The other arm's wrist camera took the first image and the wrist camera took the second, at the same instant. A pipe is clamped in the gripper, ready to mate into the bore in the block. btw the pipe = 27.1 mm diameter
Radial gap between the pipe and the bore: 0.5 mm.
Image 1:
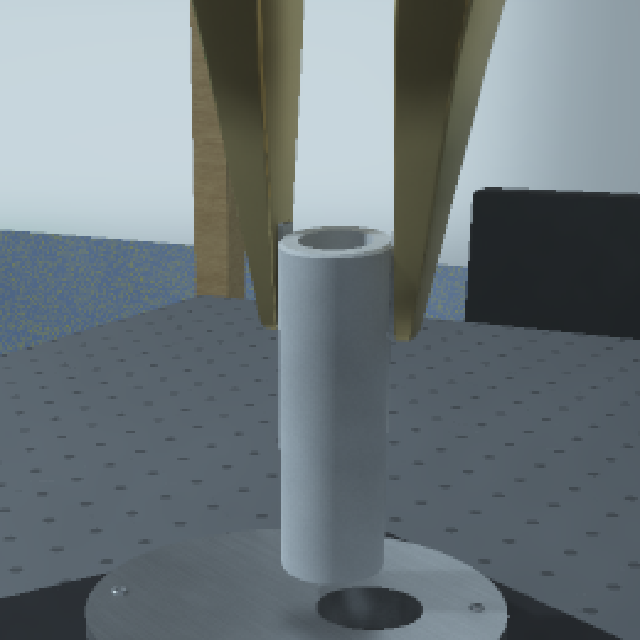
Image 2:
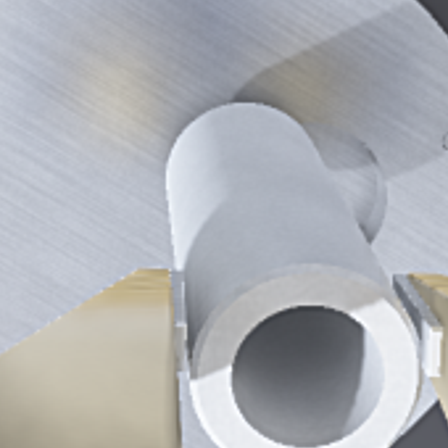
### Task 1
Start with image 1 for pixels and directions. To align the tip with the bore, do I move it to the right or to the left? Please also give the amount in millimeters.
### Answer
right, 10 mm
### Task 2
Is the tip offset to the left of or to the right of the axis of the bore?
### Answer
left
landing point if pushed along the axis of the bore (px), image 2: [240, 169]
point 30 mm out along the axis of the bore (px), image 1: [373, 498]
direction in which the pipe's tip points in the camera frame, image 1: [0.04, 0.86, 0.51]
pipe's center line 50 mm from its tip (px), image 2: [274, 276]
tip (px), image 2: [243, 178]
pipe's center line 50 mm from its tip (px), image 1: [334, 379]
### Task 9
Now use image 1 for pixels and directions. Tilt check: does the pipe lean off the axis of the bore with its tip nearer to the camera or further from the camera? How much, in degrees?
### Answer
further, 6°
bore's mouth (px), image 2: [310, 198]
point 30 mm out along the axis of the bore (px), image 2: [330, 234]
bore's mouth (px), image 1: [369, 607]
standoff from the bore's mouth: 9 mm
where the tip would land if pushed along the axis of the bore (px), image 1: [331, 592]
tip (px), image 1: [332, 560]
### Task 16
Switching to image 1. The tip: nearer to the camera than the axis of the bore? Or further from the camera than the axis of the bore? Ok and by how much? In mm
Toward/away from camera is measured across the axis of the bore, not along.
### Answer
further, 10 mm
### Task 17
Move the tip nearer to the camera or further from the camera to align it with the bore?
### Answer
nearer
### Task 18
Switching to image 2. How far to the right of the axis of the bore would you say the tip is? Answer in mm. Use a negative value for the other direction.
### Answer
-13
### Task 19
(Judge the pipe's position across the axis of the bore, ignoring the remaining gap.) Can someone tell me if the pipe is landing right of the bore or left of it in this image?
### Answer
It's landing left of it.
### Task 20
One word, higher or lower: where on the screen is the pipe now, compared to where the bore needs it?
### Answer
higher
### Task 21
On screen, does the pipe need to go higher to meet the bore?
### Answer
No
